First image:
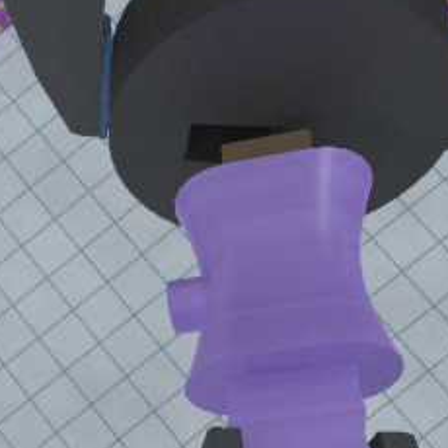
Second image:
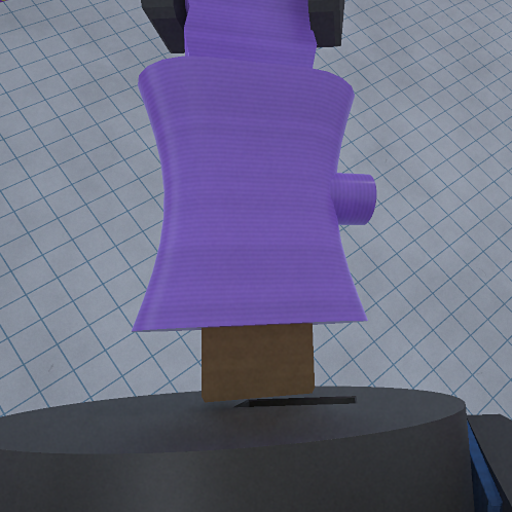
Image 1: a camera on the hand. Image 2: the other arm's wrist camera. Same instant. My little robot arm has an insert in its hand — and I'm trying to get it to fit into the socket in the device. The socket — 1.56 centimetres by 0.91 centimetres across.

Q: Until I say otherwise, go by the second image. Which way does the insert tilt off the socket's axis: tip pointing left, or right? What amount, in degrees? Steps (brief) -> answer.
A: Tip at (256, 394)
50 mm back along its center line: (250, 65)
If it were straight, that would be at (257, 69)
The difference has a component of 6.4 px left
At about 6.39 px/mm, that's 6.4 / 6.39 = 1.0 mm
Its rear end leans asin(1.0 / 50) = 1° that way, so its tip points right
=> 1° right

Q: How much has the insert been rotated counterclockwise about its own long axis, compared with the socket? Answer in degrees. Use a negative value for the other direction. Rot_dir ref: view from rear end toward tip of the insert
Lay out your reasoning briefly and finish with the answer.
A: Across its tip, its midline runs from (204, 398) to (306, 390)
Matched to the socket, that would run from (206, 397) to (306, 392)
So it's rolled about 17° counterclockwise
=> 17

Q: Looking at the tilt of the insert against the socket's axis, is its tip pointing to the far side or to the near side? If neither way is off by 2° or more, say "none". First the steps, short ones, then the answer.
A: If it were straight, the insert would be seen about 85° from end-on
It's seen about 84° from end-on
Its rear end leans 85 - 84 = 1° to the near side, so its tip points to the far side
=> none

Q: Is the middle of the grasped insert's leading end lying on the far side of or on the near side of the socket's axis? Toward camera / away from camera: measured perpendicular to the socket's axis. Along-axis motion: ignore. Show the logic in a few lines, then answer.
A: The second image: tip at (256, 394), socket at (298, 401)
The first image: tip at (266, 152), socket at (233, 145)
Let g be the gap along the axis, d the offset away from the second image's camera, and s the offset to the right in the second image
s ≈ -5.8 mm
In the second image it looks 1.1 mm out along the axis: 0.99 g + 0.1 d = 1.1
In the first image it looks 1.8 mm out along the axis: 0.76 g + 0.65 d - 0.05 s = 1.8
Solving: g = 1.0 mm, d = 1.2 mm
=> Far side
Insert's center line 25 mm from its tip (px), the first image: (280, 273)
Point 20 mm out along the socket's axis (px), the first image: (239, 242)
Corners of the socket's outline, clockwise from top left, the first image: (191, 124), (284, 128), (272, 165), (184, 161)
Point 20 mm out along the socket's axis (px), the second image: (296, 258)
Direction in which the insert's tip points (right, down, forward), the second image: [0.05, 0.98, -0.18]
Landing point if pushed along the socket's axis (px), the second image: (256, 402)
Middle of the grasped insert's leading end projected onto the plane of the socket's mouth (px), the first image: (266, 148)
